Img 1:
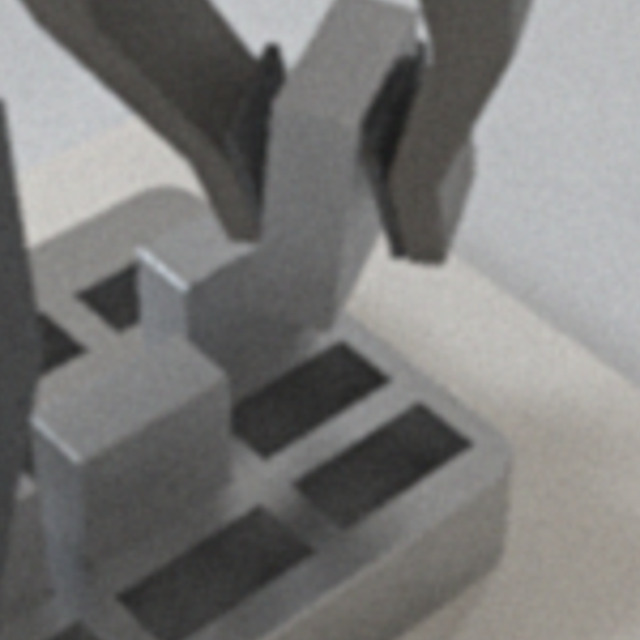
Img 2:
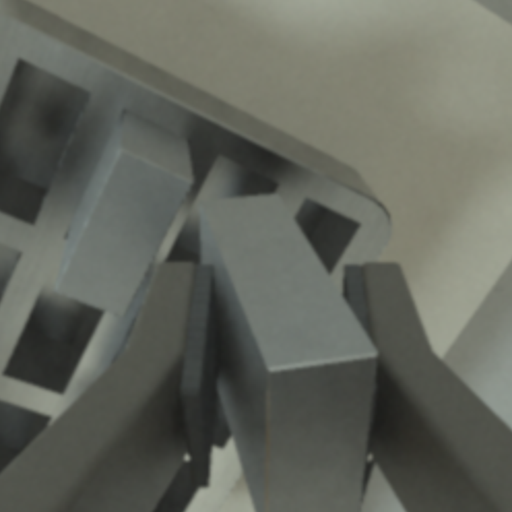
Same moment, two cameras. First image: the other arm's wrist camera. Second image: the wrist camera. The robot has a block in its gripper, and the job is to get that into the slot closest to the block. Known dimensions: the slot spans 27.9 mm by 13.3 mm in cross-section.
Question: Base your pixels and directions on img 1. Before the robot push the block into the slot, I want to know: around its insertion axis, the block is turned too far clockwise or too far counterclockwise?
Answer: Too far counterclockwise
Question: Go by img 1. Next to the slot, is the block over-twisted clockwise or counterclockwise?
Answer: counterclockwise
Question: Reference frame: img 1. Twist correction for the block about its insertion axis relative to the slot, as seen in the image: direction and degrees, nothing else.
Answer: clockwise 29°
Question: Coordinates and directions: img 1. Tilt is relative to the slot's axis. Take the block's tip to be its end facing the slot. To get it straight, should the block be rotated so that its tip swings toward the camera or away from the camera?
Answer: Toward the camera
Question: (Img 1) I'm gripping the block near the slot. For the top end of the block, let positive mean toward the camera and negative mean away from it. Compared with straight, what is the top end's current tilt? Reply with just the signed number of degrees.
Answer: 6
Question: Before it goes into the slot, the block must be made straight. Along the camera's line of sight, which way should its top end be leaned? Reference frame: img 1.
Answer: Away from the camera
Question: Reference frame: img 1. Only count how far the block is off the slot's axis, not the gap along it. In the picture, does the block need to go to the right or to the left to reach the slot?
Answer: It needs to go to the left.
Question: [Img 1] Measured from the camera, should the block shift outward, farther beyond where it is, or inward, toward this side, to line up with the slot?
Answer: Inward
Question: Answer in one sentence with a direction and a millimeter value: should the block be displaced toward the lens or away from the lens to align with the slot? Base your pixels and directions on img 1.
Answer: It should be displaced 2.8 mm toward the lens.
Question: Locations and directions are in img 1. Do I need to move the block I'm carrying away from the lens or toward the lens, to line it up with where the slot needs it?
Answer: I need to move it toward the lens.
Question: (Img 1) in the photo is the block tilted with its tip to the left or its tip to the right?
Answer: left
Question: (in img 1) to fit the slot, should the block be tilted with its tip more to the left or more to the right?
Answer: right
